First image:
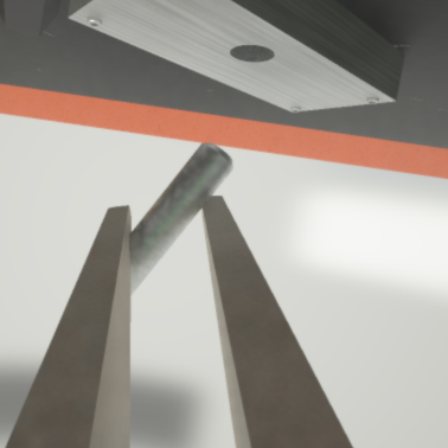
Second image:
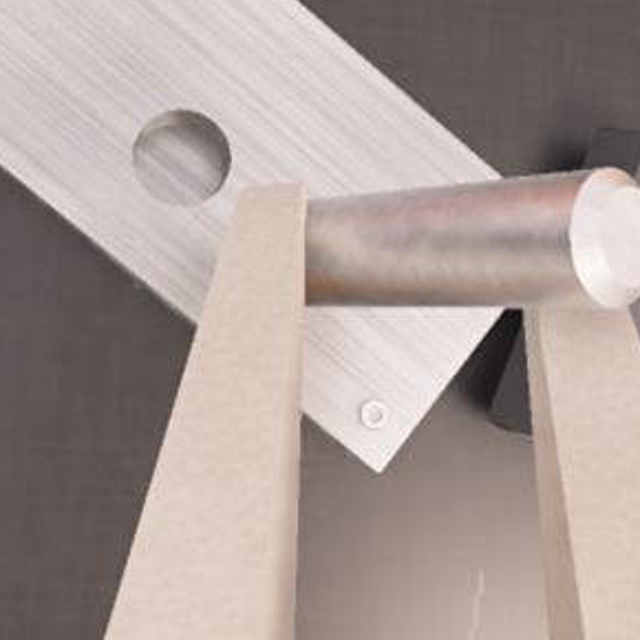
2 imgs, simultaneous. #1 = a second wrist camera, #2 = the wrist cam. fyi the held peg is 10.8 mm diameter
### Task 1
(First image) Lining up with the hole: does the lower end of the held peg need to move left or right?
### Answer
Right
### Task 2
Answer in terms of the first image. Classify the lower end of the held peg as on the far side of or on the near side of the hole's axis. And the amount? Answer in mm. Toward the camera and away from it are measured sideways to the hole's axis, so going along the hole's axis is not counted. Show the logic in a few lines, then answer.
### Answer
Leading end at [221, 151], hole at [251, 53]
Gap along the axis ≈ 31.3 mm
Pushed straight in, it lands at [240, 30]
Its miss has a component of 22.7 px to the near side
Scale that way ≈ 1.53 px/mm
Offset = 22.7 / 1.53 = 14.8 mm
=> 14.8 mm to the near side
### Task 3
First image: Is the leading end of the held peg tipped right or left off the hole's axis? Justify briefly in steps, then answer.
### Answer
Leading end at [221, 151]
30 mm back along its center line: [150, 240]
If it were straight, that would be at [203, 263]
The difference has a component of 55.1 px left
At about 3.7 px/mm, that's 55.1 / 3.7 = 14.9 mm
Its rear end leans asin(14.9 / 30) = 30° that way, so its leading end points right
=> Right
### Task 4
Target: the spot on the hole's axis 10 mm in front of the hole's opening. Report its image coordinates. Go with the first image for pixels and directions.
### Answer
[246, 88]
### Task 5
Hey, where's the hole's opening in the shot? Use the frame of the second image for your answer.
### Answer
[182, 157]
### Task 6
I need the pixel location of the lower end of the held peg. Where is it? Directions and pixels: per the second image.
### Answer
[255, 255]
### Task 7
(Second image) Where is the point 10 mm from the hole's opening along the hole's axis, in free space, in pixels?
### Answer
[187, 147]
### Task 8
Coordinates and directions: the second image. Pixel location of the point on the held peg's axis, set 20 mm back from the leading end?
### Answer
[386, 249]
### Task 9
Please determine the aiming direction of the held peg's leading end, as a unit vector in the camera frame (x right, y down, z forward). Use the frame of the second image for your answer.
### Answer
[-0.67, 0.07, 0.74]
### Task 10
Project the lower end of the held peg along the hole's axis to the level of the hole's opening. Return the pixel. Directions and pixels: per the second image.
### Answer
[225, 267]
